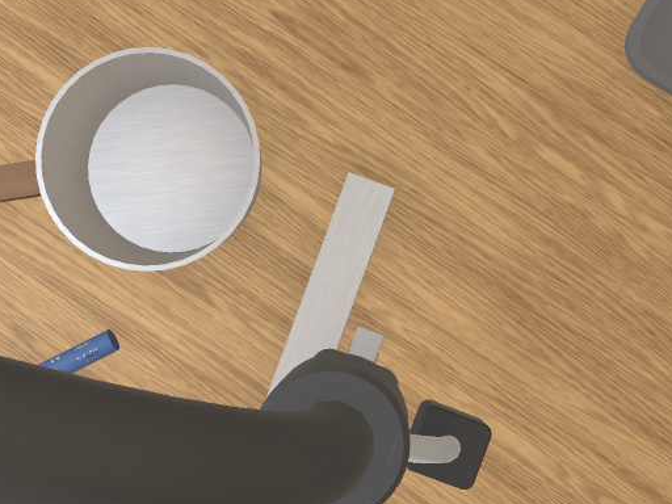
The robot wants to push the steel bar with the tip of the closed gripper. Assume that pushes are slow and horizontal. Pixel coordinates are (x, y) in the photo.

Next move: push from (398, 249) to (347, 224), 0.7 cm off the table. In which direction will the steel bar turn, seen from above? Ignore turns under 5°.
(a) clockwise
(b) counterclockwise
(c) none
b
